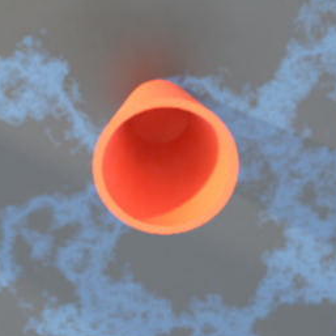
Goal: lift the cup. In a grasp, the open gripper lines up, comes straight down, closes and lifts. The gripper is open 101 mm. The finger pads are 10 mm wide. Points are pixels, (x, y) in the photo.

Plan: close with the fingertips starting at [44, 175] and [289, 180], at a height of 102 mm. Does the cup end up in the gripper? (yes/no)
no
